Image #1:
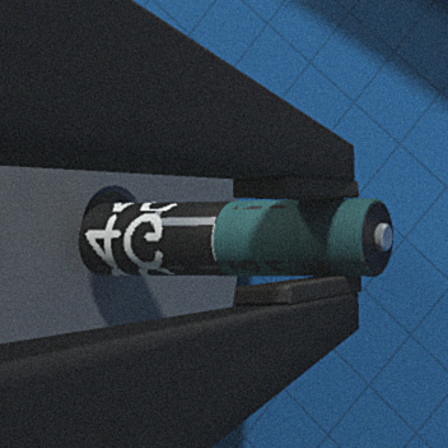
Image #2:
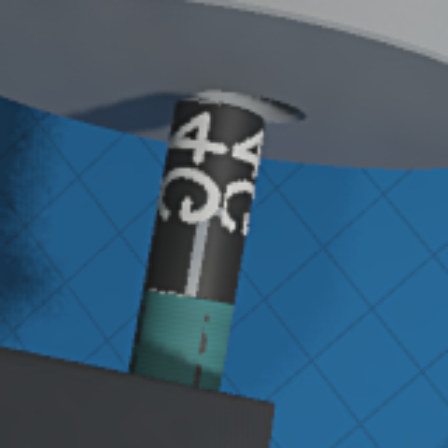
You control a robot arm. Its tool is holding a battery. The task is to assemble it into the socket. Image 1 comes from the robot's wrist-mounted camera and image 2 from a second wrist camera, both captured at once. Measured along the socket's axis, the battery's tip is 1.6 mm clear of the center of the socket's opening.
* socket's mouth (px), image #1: [114, 231]
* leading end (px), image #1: [102, 239]
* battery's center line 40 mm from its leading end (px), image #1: [351, 237]
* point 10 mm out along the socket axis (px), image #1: [171, 227]
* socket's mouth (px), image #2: [248, 107]
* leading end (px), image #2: [221, 110]
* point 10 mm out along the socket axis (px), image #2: [237, 190]
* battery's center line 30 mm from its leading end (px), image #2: [176, 366]
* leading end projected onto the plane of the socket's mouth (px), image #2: [223, 97]
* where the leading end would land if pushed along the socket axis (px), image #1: [93, 239]

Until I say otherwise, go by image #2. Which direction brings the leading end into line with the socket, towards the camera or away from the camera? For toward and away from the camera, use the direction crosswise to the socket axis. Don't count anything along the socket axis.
away

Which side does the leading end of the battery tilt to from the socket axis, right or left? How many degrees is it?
right, 2°

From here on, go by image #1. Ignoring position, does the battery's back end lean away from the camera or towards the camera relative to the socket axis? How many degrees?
0°

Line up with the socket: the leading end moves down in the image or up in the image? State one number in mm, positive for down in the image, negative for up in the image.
-1.1

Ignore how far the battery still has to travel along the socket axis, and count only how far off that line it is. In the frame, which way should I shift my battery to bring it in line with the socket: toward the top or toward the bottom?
top
